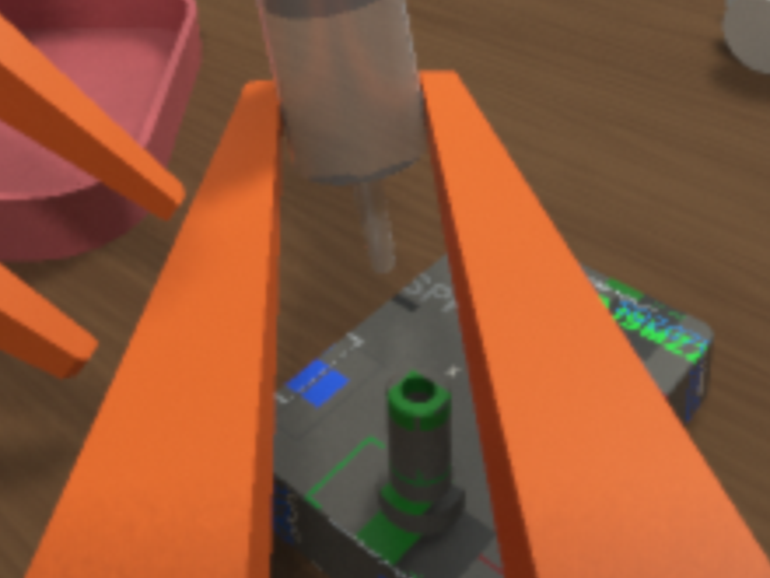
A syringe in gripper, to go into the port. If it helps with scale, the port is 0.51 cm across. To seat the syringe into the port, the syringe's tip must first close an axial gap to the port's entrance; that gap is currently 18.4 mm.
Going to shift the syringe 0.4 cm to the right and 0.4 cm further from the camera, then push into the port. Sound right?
Not yet. That move goes the wrong way. Swing the syringe's back end 8° to the right and 5° nearer to the camera, pivoting on its bottom. Shift the syringe 0.4 cm to the right and 0.4 cm nearer to the camera. Then guide it straight in.

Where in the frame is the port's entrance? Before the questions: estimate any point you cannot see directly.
[418, 389]

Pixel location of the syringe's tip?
[383, 265]

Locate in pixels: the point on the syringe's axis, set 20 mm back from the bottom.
[358, 140]

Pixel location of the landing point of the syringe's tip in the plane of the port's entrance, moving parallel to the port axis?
[387, 367]

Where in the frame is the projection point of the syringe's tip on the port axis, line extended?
[415, 286]
